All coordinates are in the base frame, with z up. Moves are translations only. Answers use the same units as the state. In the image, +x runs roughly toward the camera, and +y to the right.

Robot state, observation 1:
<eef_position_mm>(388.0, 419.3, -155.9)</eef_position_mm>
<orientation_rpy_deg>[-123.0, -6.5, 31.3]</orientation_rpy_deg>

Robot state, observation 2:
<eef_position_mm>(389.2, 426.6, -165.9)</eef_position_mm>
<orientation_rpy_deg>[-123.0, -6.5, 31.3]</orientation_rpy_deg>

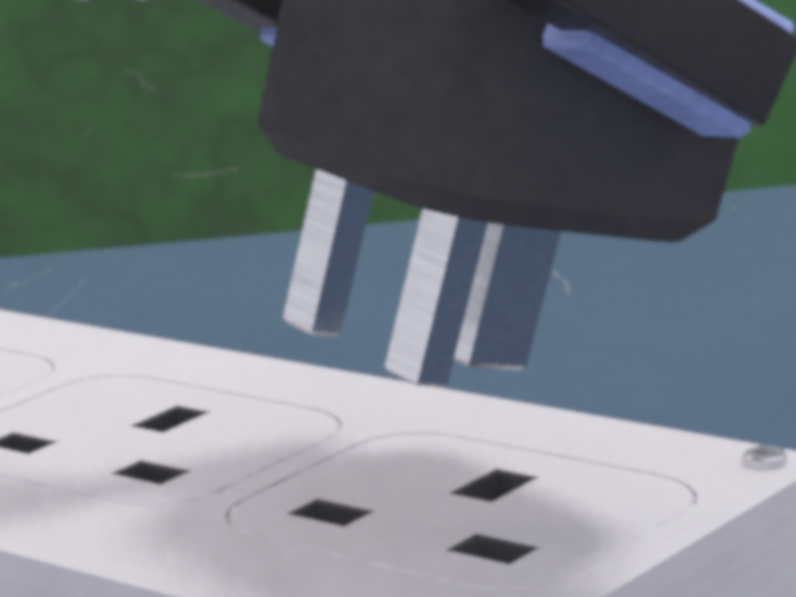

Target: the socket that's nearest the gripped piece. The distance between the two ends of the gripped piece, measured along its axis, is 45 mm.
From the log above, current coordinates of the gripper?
(389.2, 426.6, -165.9)
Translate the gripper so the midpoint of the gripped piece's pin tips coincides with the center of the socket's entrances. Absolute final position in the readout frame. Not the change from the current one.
(388.9, 429.4, -183.6)
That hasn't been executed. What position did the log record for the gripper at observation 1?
(388.0, 419.3, -155.9)
